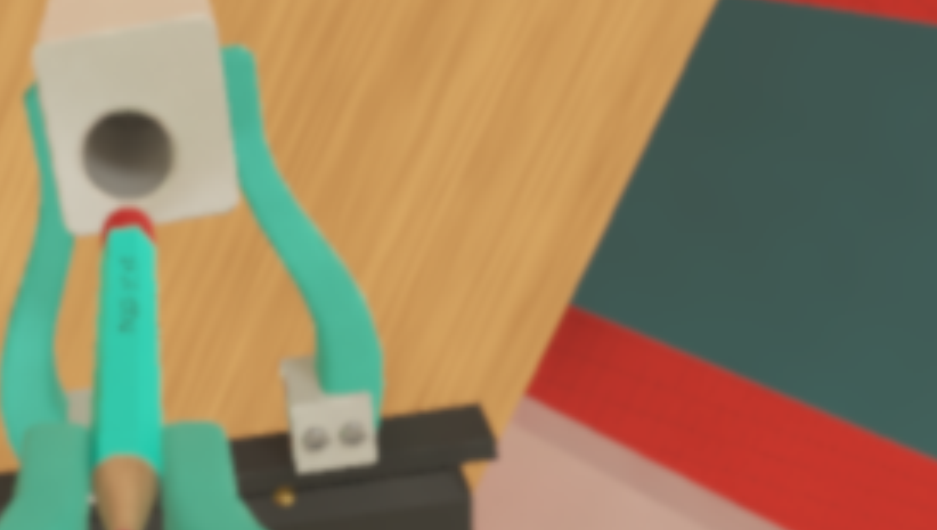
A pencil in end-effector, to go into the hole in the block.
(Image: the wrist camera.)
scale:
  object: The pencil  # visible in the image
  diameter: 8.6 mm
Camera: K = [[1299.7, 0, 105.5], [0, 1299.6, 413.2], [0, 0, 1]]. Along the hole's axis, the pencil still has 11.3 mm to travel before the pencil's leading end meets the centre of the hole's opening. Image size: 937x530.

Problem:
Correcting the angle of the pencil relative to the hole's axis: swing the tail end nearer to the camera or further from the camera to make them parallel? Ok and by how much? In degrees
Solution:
0.0°

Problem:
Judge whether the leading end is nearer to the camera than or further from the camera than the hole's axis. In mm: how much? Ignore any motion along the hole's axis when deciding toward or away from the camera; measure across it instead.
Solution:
further, 8.6 mm

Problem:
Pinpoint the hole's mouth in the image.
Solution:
[127, 157]

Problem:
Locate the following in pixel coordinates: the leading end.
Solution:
[127, 229]

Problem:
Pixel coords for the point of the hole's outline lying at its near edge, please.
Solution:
[128, 111]

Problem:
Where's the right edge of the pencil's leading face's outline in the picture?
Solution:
[148, 230]

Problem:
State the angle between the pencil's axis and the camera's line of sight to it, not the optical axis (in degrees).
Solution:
19.8°

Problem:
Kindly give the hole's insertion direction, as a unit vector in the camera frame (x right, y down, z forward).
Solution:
[0.02, -0.47, 0.88]

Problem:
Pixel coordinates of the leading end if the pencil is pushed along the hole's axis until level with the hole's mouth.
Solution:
[128, 207]
